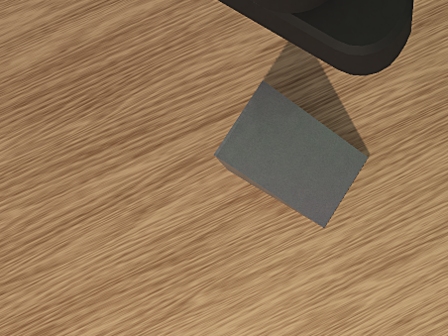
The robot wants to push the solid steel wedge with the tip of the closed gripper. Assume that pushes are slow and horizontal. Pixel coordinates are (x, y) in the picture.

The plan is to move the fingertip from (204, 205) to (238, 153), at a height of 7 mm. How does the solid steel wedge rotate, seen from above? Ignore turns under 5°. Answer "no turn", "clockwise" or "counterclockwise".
clockwise
